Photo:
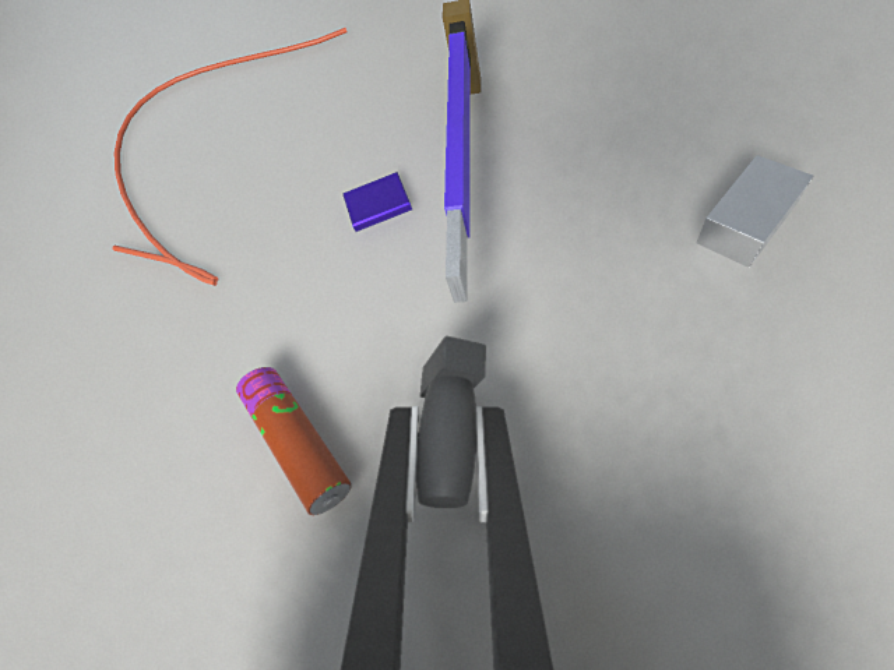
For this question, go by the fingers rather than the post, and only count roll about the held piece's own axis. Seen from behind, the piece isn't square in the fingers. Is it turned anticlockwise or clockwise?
clockwise

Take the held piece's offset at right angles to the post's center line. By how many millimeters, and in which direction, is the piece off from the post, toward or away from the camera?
4.8 mm away from the camera

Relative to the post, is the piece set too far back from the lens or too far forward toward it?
Too far back from the lens, 4.8 mm.

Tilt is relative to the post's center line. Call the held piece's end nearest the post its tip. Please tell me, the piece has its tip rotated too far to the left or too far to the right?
Too far to the right.

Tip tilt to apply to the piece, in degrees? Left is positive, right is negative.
+3°

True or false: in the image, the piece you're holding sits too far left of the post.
True

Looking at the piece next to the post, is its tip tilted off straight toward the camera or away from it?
Its tip is tilted off away from the camera.

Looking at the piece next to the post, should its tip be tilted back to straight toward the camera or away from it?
Its tip should be tilted back toward the camera.

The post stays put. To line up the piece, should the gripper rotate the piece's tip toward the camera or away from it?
Rotate the tip 2° toward the camera.

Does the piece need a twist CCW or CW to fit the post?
It needs a 30° twist CCW.

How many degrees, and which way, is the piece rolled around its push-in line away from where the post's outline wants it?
30° clockwise.
